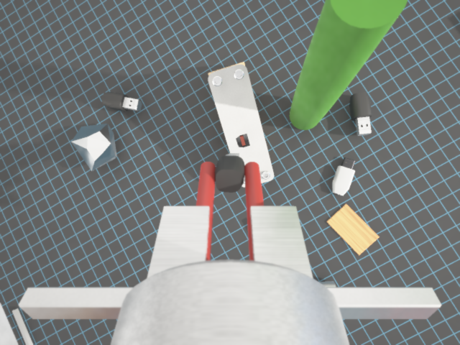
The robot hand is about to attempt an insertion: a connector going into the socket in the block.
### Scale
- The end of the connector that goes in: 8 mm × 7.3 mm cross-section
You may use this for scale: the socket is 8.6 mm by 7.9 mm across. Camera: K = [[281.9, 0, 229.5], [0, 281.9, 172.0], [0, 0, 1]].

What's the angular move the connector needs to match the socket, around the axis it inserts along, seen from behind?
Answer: 16 degrees counterclockwise

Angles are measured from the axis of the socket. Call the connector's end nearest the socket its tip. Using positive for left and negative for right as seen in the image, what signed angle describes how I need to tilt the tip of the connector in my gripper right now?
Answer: 4°

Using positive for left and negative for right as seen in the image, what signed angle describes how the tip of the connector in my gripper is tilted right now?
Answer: -4°

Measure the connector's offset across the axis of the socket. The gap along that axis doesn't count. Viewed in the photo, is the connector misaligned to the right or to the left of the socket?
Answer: Left

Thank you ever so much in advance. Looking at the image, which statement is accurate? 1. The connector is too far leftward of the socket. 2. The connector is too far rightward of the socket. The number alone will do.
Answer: 1

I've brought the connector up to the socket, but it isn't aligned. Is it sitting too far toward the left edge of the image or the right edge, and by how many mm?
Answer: The left edge, 7.1 mm
